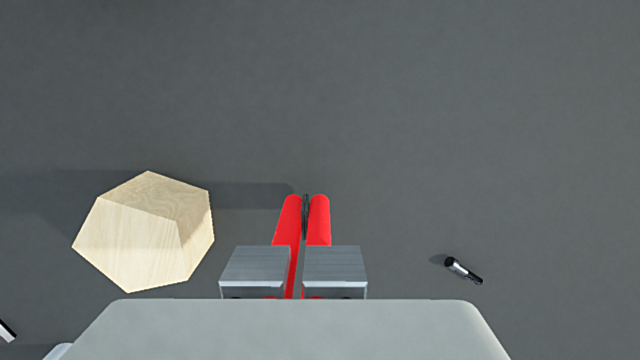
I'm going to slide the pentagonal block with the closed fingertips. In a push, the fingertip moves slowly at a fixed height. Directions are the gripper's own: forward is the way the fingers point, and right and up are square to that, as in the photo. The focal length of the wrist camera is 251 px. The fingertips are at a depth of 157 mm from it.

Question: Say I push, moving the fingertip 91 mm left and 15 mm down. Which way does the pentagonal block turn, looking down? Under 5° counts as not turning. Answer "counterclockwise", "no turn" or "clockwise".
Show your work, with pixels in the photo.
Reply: The push goes from (307, 207) to (168, 227).
In the photo, it goes mostly left.
The center of mass is at (154, 230). Projected to the push's height, it's at (159, 226).
The push's line passes through the center of mass.
Pushing left, through the center of mass, slides it with almost no turn.
Answer: no turn
